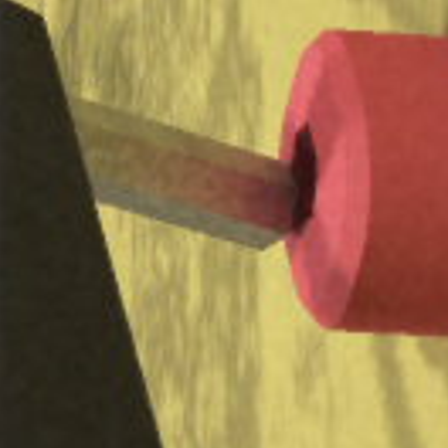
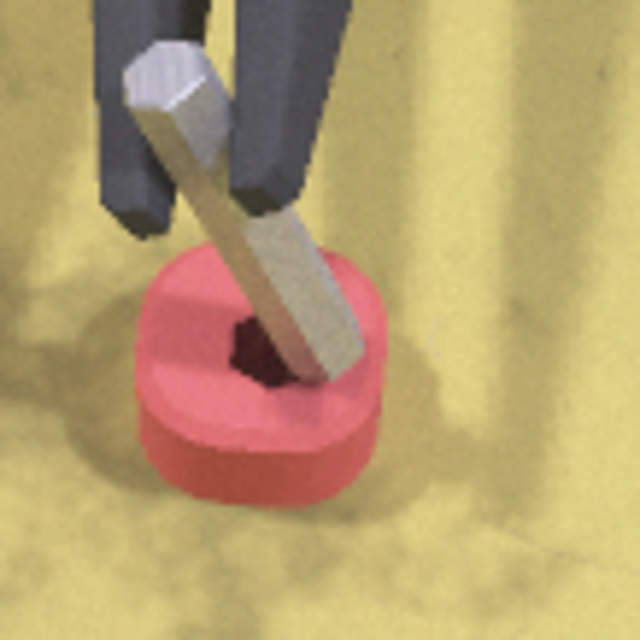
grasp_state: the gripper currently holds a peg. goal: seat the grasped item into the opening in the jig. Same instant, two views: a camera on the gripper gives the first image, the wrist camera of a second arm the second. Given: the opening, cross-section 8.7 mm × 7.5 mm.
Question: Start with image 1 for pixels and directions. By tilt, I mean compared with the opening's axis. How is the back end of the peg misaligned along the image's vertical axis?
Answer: Tilted up

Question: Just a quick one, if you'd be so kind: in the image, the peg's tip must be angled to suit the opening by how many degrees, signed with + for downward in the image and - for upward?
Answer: -11°

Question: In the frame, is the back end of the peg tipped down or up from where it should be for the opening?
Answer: up

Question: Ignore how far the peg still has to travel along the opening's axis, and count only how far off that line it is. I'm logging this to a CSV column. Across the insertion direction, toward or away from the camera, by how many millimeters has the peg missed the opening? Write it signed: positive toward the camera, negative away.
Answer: -3.7

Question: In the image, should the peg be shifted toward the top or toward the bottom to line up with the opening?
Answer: Toward the top

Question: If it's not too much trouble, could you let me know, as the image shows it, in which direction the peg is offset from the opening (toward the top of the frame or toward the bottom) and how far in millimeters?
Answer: Toward the bottom of the frame, 2.8 mm

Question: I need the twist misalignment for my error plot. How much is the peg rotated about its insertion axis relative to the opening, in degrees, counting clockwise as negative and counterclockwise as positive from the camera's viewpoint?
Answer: 13°

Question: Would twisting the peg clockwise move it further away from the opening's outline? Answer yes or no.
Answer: No

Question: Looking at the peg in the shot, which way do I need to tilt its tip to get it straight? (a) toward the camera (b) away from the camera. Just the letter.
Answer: a
